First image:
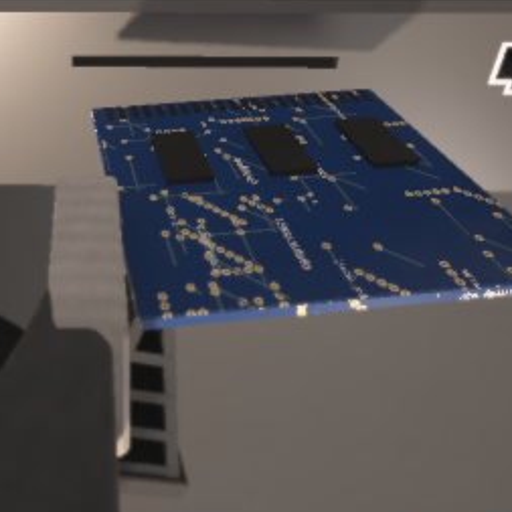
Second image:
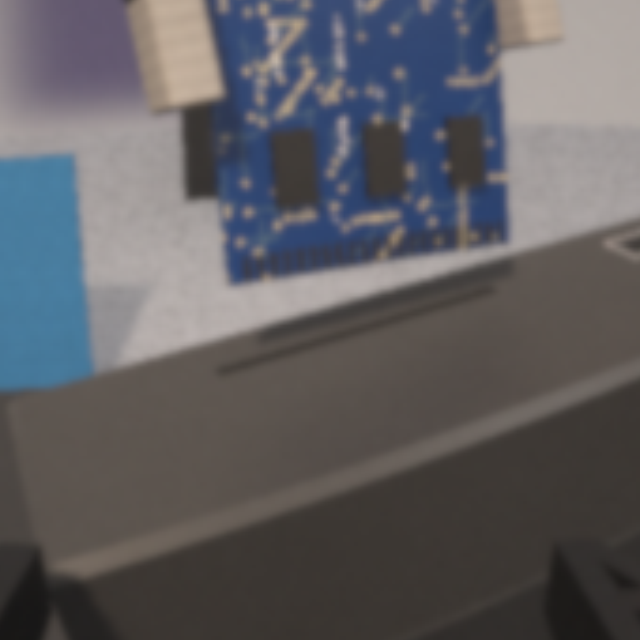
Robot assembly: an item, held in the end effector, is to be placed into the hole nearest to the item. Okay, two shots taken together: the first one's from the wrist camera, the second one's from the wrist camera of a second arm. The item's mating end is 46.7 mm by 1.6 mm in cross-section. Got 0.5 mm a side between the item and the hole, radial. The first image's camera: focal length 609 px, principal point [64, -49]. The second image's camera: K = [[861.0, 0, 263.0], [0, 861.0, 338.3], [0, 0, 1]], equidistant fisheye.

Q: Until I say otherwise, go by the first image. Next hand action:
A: Swing the item's rear end 9° left and 7° away from the camera, pivoting on its leading end. Shift the item 3 mm left and 1 mm towards the camera. Then guide it straight in.
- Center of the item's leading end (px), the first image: [232, 102]
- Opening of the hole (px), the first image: [203, 61]
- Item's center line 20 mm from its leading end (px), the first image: [282, 178]
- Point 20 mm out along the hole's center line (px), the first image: [226, 141]
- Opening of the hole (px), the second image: [365, 328]
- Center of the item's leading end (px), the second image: [379, 262]
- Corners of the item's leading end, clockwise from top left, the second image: [229, 284], [502, 242], [508, 244], [233, 286]
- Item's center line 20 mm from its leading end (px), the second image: [369, 126]
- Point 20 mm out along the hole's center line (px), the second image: [353, 203]
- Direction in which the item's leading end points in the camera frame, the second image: [0.09, 0.96, 0.26]
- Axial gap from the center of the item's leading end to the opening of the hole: 10 mm
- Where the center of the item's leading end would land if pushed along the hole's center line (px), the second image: [384, 324]
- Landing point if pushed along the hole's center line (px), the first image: [219, 64]

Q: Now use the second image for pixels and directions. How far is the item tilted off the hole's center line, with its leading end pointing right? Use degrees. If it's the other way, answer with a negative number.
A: -2
